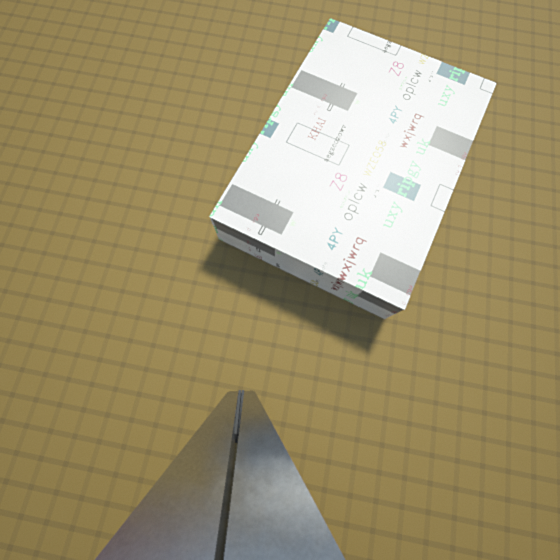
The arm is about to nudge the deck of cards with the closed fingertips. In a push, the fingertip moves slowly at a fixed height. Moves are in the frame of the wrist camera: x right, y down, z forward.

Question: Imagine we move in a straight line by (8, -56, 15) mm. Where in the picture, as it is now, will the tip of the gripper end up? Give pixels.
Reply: (268, 223)

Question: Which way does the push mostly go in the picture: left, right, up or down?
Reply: up

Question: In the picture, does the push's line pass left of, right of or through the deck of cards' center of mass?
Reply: Left of it

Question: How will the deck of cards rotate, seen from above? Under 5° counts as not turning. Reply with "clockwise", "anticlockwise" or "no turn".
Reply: clockwise
